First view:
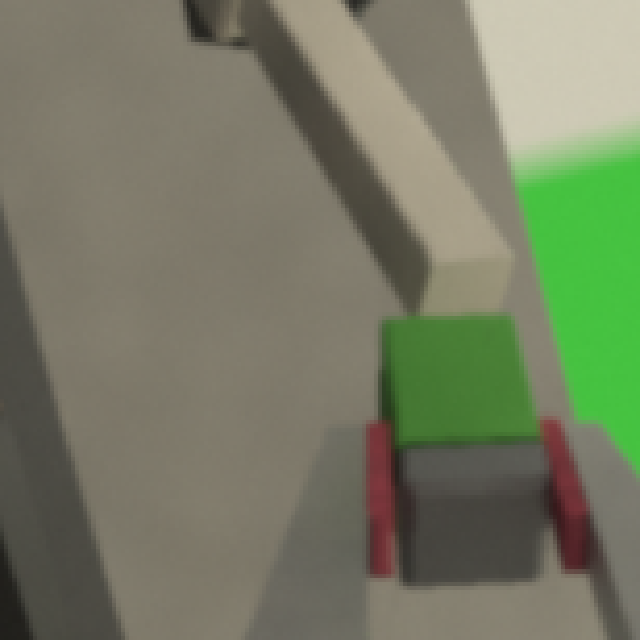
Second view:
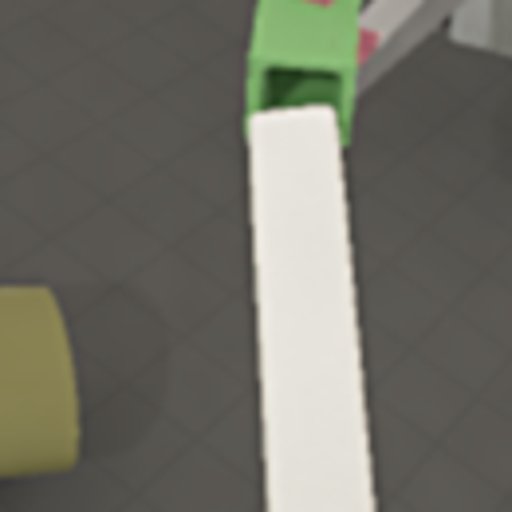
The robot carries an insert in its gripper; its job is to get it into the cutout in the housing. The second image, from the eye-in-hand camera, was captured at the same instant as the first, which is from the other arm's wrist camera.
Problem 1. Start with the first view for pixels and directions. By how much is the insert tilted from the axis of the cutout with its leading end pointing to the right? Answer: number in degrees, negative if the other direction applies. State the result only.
16
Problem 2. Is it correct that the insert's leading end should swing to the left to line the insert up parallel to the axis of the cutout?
yes
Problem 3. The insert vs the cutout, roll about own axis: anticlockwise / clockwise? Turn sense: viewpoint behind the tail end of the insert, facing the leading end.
anticlockwise
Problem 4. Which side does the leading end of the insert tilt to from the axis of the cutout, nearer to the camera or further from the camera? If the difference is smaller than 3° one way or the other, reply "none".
further
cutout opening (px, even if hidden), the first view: (445, 366)
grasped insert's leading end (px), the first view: (464, 294)
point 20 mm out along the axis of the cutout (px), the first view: (423, 246)
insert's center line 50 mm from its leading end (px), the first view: (289, 16)
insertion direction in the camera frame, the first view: [0.08, 0.57, -0.82]
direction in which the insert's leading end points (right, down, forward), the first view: [0.38, 0.64, -0.67]
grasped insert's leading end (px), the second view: (295, 135)
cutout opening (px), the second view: (300, 102)
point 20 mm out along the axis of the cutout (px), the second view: (289, 204)
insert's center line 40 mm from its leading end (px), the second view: (319, 467)
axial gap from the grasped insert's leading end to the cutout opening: 11.6 mm
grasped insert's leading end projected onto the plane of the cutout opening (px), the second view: (301, 79)
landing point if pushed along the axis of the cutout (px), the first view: (479, 365)
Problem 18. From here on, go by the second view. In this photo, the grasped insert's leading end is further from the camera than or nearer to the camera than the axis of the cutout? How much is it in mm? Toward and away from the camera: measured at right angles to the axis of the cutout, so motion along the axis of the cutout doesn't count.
nearer, 3.3 mm
